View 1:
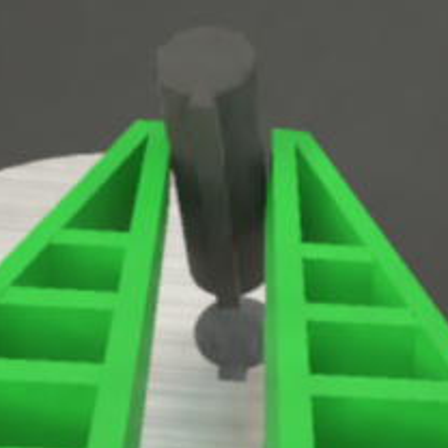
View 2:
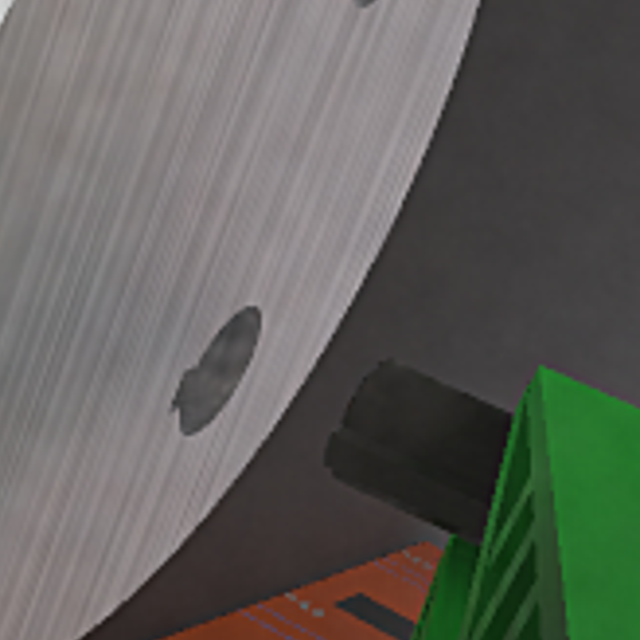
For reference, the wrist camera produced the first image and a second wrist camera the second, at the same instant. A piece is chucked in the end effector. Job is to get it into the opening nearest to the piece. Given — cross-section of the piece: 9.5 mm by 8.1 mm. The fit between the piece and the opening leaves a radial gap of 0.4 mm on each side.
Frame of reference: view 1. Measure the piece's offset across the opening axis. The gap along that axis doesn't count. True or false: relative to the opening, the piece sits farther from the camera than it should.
True
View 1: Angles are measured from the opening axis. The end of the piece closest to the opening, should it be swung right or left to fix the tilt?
It should be swung left.
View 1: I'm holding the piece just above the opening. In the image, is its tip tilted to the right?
Yes
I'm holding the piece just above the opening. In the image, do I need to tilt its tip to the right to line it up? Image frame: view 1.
No
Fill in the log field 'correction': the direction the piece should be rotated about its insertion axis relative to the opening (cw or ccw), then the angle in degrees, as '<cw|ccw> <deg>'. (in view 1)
cw 5
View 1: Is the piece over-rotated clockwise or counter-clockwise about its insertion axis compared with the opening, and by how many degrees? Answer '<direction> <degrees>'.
counter-clockwise 5
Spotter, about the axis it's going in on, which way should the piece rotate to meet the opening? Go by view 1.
Clockwise
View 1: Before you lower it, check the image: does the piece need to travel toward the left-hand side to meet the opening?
No
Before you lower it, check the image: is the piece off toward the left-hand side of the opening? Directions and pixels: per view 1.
Yes
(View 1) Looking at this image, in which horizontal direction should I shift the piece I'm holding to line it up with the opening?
To the right.
